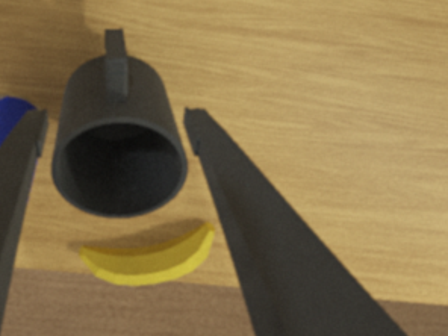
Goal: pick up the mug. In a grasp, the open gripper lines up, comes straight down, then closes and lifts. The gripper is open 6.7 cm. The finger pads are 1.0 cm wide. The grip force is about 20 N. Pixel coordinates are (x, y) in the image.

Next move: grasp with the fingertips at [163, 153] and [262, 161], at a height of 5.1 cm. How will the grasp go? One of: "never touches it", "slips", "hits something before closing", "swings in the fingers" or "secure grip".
secure grip
